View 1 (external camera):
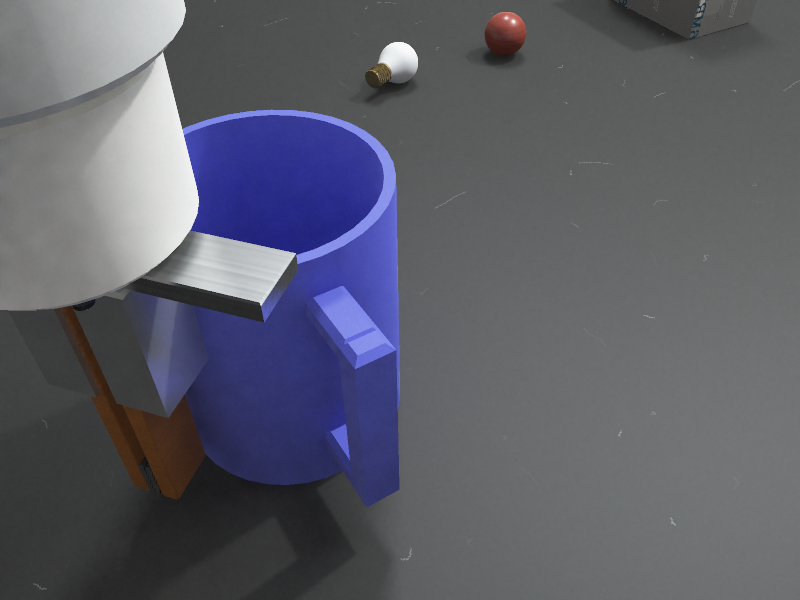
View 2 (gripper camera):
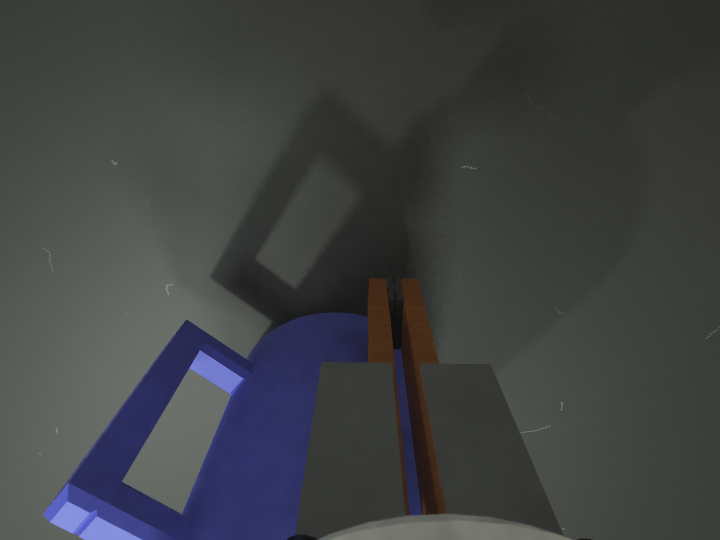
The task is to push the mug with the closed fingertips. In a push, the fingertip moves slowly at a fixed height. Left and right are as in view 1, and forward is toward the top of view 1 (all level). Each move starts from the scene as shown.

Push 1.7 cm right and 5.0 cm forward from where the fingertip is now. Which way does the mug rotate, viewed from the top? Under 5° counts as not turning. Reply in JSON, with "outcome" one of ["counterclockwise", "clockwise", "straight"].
{"outcome": "clockwise"}

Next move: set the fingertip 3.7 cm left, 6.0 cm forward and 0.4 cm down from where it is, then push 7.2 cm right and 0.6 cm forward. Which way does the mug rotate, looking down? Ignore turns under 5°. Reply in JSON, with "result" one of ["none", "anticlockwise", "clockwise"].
{"result": "clockwise"}

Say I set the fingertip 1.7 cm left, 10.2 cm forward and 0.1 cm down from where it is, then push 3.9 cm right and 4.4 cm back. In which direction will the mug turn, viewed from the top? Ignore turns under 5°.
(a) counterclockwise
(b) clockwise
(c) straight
c

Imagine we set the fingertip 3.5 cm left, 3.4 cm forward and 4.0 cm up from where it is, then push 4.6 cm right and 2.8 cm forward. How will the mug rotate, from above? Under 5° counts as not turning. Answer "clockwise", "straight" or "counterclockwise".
clockwise
